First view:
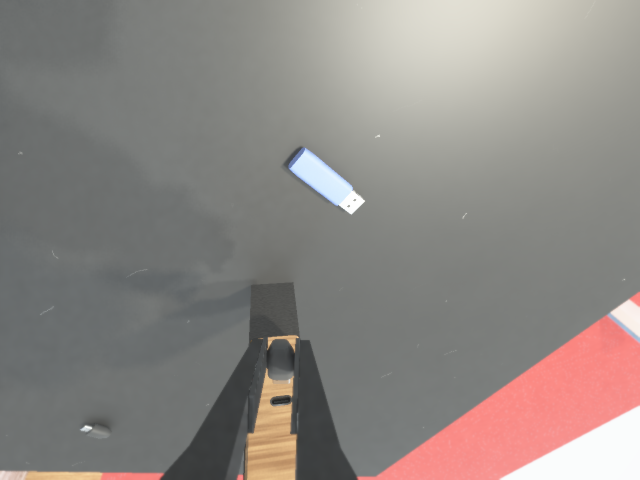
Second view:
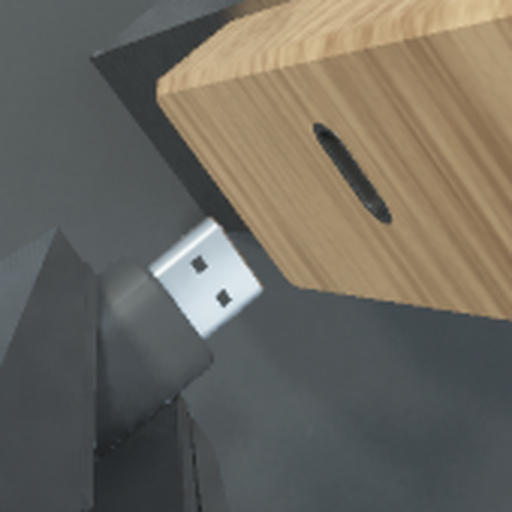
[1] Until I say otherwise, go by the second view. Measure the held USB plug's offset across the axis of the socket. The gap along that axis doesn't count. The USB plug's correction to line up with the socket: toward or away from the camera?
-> Toward
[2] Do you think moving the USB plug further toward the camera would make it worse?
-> No
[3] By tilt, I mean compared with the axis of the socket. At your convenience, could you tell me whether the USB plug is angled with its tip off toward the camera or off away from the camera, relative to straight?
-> Toward
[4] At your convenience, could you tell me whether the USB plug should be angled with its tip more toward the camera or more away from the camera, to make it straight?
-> Away
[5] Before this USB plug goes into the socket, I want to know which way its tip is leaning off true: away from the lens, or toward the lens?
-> Toward the lens
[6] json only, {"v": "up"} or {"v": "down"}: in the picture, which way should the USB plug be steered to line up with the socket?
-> {"v": "down"}
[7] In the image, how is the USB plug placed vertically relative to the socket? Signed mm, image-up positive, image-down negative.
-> +1 mm
